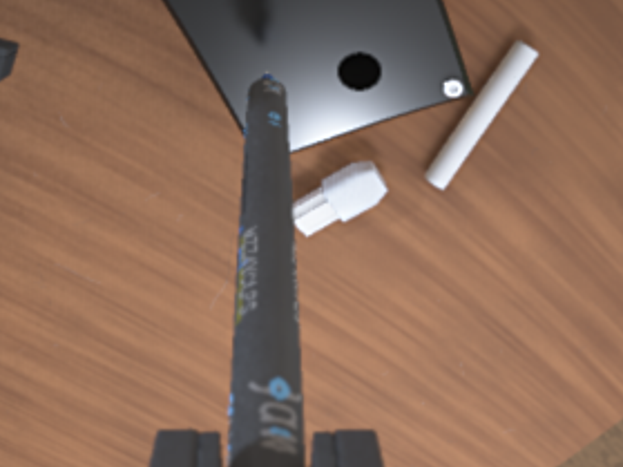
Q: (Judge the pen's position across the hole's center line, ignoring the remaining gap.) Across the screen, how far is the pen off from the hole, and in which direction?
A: 23.5 mm to the left
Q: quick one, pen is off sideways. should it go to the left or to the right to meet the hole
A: to the right
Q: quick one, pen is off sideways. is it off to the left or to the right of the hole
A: to the left
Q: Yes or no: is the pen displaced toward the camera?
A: Yes
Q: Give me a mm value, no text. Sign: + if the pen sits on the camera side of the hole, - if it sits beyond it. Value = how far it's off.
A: 6.5
